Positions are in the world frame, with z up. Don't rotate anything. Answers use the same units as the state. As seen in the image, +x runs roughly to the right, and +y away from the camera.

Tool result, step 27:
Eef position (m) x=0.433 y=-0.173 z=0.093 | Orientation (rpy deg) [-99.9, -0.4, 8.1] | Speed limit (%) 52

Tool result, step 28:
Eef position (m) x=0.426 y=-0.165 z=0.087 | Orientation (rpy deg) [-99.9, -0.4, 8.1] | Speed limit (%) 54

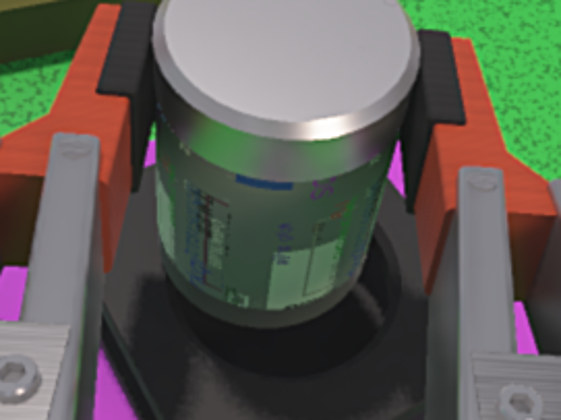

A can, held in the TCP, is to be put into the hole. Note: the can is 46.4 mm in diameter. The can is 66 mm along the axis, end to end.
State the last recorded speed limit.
54%

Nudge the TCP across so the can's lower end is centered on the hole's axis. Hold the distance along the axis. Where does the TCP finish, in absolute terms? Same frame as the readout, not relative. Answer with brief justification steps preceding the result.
Now at x=0.426 y=-0.165 z=0.087
Move by x=0.006 y=-0.005 z=0.000
x: 0.426 + 0.006 = 0.432
y: -0.165 - 0.005 = -0.170
z: 0.087 + 0.000 = 0.087
So: x=0.432 y=-0.170 z=0.087
